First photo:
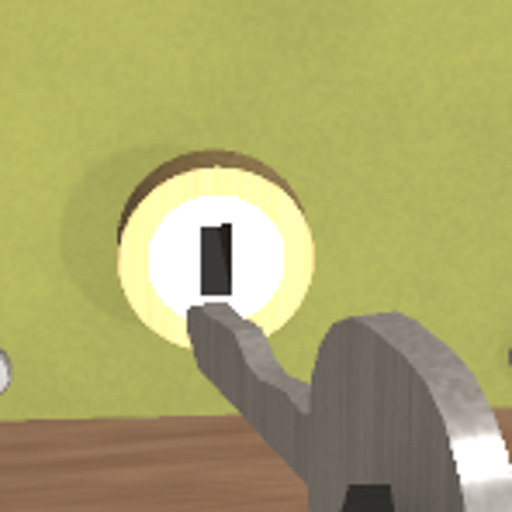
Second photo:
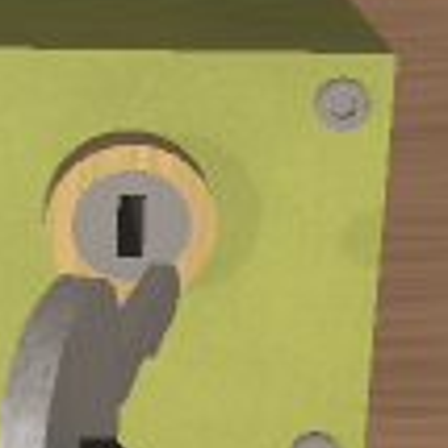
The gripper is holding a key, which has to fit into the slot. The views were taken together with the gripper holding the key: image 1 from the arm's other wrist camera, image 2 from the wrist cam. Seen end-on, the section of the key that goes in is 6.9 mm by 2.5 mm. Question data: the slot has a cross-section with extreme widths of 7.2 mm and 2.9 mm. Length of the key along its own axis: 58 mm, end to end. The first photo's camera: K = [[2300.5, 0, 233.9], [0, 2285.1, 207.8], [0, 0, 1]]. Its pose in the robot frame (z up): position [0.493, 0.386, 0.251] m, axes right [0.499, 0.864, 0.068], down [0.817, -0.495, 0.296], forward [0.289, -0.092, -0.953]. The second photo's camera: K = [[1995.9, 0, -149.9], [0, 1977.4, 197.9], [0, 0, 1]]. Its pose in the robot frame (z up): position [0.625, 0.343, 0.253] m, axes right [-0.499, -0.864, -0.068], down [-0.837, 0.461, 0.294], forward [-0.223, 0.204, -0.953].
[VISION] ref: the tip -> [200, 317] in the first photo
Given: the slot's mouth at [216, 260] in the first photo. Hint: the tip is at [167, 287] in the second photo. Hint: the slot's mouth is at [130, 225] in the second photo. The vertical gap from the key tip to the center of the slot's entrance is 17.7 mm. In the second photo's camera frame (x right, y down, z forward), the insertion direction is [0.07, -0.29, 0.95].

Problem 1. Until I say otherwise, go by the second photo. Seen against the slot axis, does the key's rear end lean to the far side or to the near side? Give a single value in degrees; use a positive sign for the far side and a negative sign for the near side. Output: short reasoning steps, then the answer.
Tip at [167, 287]
30 mm back along its center line: [100, 394]
If it were straight, that would be at [196, 404]
The difference has a component of 23.8 px to the near side
At about 10.68 px/mm, that's 23.8 / 10.68 = 2.2 mm
Its rear end leans asin(2.2 / 30) = 4° that way, so its tip points to the far side
Answer: -4
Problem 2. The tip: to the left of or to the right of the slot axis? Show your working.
Tip at [167, 287], slot at [130, 225]
Gap along the axis ≈ 17.7 mm
Pushed straight in, it lands at [153, 232]
Its miss has a component of 20.7 px right
Scale that way ≈ 9.31 px/mm
Offset = 20.7 / 9.31 = 2.2 mm
Answer: right
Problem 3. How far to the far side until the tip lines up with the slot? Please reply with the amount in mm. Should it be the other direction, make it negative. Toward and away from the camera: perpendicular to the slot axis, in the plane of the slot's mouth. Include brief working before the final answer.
The second photo: tip at [167, 287], slot at [130, 225]
The first photo: tip at [200, 317], slot at [216, 260]
Let g be the gap along the axis, d the offset away from the second photo's camera, and s the offset to the right in the second photo
s ≈ 2.2 mm
In the second photo it looks 6.8 mm out along the axis: 0.31 g + 0.95 d - 0.02 s = 6.8
In the first photo it looks 4.7 mm out along the axis: 0.32 g - 0.94 d + 0.08 s = 4.7
Solving: g = 18.0 mm, d = 1.3 mm
Answer: -1.3
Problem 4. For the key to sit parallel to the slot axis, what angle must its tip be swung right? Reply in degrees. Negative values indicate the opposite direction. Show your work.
Tip at [167, 287]
30 mm back along its center line: [100, 394]
If it were straight, that would be at [196, 404]
The difference has a component of 91.6 px left
At about 11.71 px/mm, that's 91.6 / 11.71 = 7.8 mm
Its rear end leans asin(7.8 / 30) = 15° that way, so its tip points right
Answer: -15
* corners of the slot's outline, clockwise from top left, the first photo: [201, 224], [231, 223], [231, 296], [201, 296]
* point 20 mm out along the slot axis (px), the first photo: [230, 333]
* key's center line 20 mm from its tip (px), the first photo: [281, 400]
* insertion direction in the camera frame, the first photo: [-0.07, -0.30, 0.95]
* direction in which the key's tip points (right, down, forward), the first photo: [-0.34, -0.28, 0.90]
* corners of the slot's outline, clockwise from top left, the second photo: [118, 194], [145, 194], [142, 257], [116, 256]
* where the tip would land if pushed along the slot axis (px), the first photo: [190, 254]
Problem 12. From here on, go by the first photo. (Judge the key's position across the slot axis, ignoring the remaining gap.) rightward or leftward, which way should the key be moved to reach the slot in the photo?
rightward
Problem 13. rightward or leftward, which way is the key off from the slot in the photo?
leftward
